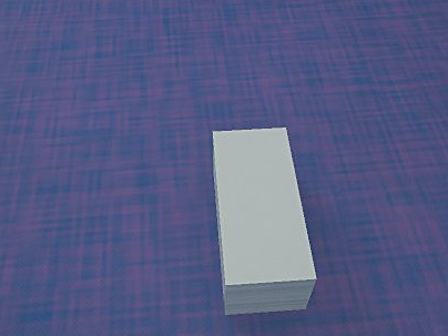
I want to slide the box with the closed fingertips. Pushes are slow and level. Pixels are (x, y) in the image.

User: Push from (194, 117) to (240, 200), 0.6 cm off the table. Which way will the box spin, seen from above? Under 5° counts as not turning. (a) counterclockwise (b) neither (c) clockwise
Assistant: b
